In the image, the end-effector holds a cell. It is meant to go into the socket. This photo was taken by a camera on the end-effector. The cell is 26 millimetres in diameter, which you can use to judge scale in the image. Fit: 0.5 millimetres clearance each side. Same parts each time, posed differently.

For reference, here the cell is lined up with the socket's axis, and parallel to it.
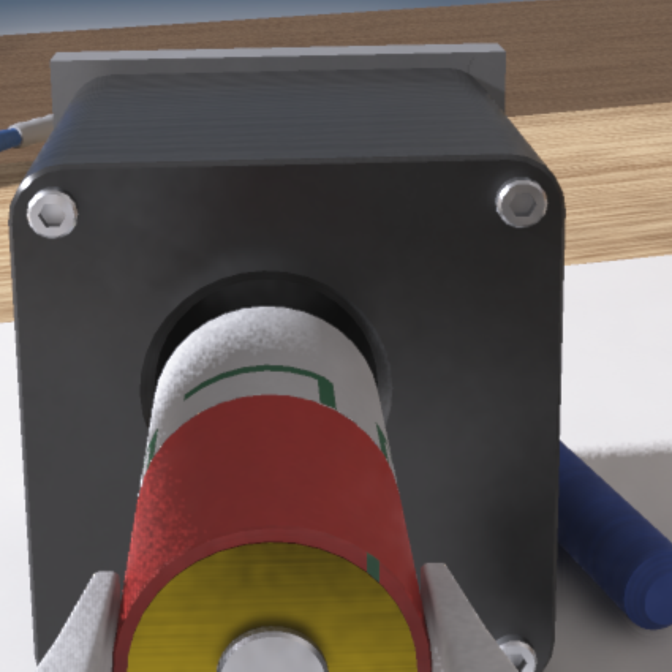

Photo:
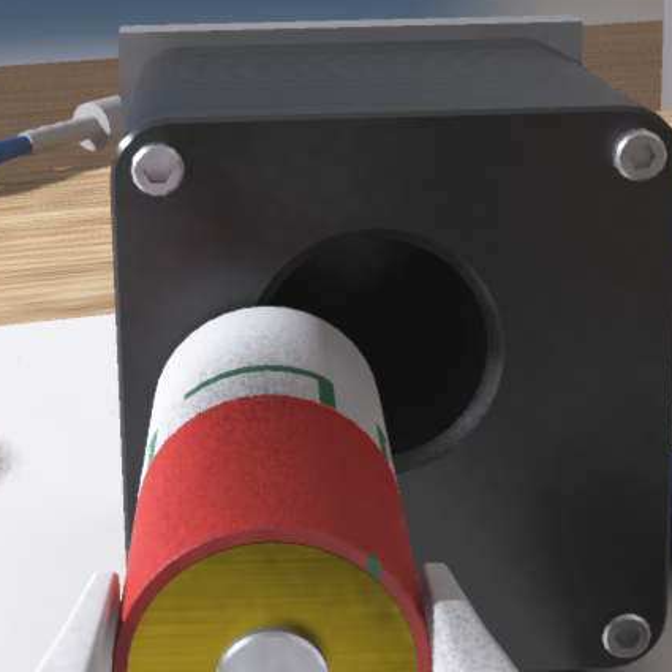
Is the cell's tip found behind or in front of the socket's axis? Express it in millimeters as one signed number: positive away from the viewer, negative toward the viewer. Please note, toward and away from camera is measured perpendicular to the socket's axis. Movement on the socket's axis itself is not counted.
4.1
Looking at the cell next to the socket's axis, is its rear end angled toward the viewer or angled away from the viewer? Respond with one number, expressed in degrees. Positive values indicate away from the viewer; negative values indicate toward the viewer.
1
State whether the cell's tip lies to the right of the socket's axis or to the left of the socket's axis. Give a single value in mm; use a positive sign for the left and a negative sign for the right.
13.5
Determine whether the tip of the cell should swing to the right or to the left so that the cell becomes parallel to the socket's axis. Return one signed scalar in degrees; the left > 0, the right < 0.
2
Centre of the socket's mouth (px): (374, 354)
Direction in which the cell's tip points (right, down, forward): [-0.02, -0.21, 0.98]

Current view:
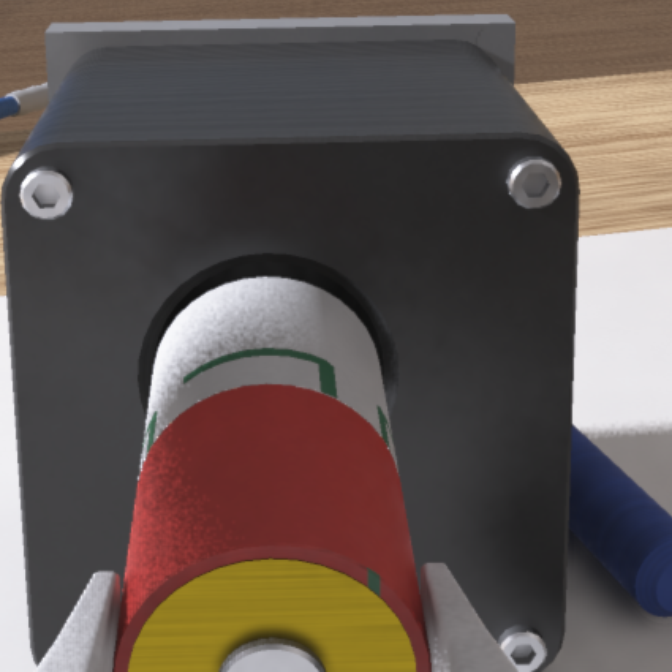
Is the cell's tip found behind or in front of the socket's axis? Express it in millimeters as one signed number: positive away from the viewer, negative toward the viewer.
-0.2
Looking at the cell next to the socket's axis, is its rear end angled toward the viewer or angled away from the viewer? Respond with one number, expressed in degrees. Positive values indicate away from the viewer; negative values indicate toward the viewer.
4
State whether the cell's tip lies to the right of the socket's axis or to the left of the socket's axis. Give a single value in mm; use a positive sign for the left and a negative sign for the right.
0.2
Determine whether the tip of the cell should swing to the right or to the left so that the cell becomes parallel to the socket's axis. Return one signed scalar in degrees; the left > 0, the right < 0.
0
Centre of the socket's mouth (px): (268, 376)
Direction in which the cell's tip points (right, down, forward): [-0.02, -0.30, 0.95]

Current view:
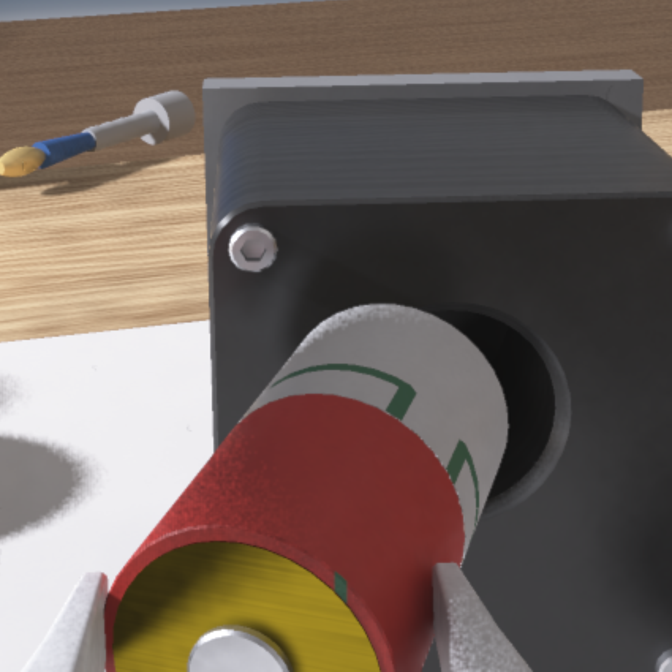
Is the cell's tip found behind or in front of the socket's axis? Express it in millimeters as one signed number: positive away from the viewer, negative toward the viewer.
-9.4
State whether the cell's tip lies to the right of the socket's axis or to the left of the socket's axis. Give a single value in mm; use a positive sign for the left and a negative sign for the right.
6.2
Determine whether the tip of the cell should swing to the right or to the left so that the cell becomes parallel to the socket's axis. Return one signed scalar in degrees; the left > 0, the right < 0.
19
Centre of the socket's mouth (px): (450, 416)
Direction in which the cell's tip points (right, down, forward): [0.32, -0.22, 0.92]

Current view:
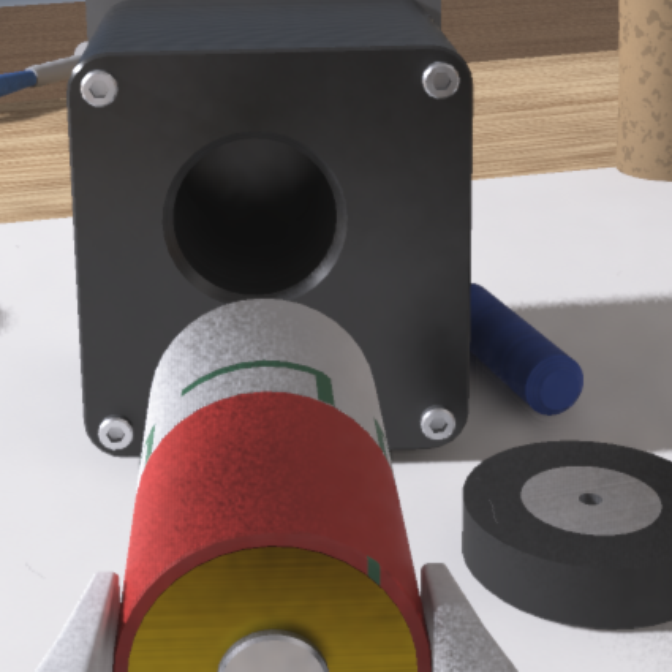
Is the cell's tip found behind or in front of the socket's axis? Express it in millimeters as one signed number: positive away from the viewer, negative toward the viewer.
-0.2
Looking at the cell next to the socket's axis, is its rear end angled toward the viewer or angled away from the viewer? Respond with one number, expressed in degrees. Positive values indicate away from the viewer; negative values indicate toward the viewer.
0
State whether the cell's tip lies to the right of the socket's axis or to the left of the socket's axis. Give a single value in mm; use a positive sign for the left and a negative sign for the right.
-0.2
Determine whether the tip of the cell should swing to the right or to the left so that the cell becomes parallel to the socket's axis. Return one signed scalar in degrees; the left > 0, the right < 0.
0
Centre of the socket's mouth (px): (255, 221)
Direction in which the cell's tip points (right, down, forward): [-0.03, -0.23, 0.97]

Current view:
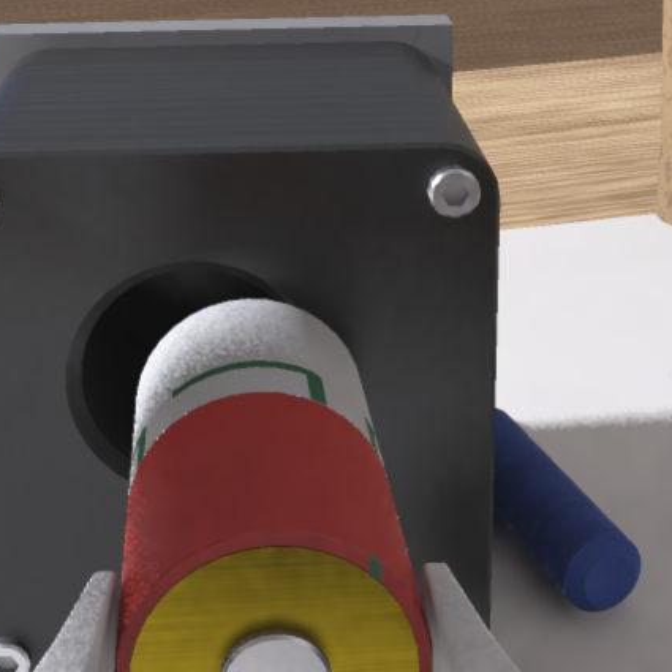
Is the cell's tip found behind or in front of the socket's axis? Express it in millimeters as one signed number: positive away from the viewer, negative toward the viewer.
1.0
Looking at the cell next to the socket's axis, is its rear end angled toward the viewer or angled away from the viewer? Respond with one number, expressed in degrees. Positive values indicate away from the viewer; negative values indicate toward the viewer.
-1
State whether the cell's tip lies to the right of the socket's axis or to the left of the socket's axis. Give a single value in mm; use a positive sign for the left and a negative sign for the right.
-6.5
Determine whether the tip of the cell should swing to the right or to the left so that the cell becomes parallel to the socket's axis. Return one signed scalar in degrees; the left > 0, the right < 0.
-2
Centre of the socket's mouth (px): (194, 382)
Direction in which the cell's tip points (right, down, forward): [-0.06, -0.23, 0.97]
